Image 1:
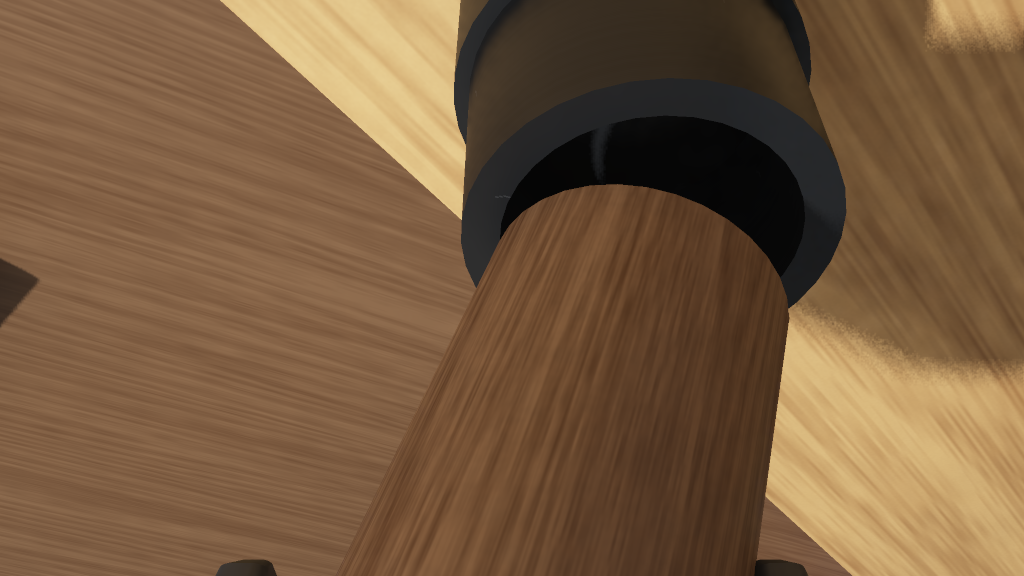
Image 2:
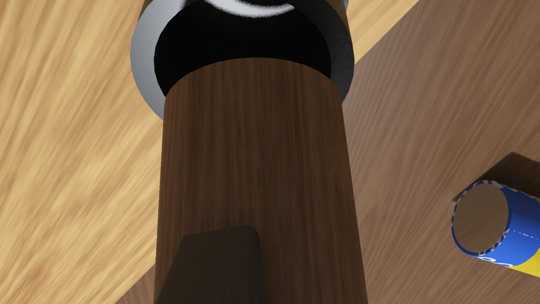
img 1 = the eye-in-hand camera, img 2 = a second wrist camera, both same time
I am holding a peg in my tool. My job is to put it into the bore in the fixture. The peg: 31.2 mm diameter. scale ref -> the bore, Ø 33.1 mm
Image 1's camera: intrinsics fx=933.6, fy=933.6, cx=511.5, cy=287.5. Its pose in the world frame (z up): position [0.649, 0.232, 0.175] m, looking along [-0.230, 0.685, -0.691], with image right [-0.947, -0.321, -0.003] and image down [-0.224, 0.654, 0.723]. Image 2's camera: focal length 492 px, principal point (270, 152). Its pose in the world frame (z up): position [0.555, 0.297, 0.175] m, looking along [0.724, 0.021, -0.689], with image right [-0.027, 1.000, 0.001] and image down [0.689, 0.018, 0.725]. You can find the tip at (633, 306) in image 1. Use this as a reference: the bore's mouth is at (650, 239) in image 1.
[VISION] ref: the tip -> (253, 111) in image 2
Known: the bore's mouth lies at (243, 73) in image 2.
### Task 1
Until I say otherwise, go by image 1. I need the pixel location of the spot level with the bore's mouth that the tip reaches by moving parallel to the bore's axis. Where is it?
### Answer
(627, 249)
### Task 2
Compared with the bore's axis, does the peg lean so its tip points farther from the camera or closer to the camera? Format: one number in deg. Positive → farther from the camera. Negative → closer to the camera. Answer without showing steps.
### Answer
6
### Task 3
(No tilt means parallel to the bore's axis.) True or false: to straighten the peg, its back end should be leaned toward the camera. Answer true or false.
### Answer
false
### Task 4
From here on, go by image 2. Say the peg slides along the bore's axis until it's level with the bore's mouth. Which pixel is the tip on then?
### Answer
(254, 81)
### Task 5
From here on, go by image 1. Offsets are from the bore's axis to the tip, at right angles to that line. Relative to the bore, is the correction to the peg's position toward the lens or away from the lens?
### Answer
Toward the lens
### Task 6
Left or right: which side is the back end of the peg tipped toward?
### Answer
Left
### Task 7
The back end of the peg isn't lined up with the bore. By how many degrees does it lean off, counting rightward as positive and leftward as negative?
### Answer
-16°
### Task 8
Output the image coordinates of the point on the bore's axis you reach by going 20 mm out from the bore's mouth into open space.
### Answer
(671, 384)
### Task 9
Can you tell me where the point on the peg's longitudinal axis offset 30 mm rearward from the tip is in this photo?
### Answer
(558, 552)
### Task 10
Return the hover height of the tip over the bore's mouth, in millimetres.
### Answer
8.6 mm
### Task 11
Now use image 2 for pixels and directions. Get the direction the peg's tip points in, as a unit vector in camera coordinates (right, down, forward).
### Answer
[-0.05, -0.89, 0.44]
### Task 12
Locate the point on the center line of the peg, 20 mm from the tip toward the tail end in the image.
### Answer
(257, 218)
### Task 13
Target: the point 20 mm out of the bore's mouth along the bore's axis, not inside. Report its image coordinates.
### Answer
(238, 150)
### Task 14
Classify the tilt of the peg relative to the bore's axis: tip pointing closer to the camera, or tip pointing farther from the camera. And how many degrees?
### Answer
closer, 17 deg
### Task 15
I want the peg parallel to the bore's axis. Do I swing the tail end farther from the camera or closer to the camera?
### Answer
closer
